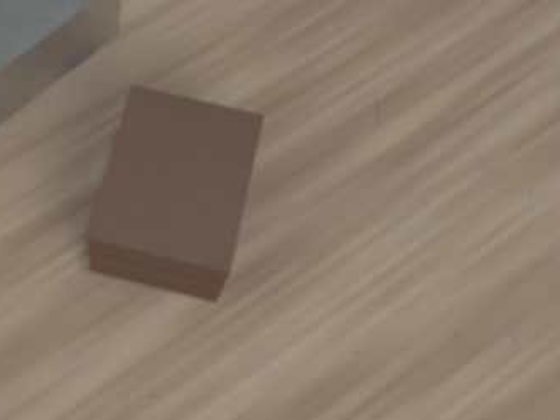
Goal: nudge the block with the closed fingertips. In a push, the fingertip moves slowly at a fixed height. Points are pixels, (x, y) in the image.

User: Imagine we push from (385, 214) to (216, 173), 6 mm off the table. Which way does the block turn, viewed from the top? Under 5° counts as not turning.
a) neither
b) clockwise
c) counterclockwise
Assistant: c
